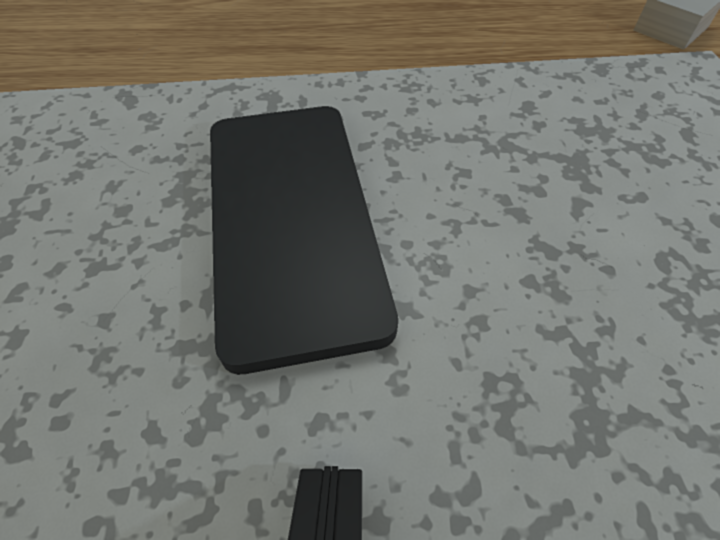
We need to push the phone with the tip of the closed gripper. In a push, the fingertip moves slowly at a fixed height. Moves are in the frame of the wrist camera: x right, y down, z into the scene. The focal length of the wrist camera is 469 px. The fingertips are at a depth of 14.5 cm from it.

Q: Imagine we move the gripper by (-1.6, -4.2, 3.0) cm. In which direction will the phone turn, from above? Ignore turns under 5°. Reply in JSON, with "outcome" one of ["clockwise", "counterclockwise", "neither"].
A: {"outcome": "neither"}

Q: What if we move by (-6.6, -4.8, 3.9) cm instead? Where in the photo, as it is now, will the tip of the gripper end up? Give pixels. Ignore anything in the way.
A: (168, 313)

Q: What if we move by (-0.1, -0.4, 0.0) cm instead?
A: (327, 466)

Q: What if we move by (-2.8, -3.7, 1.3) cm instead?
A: (250, 351)
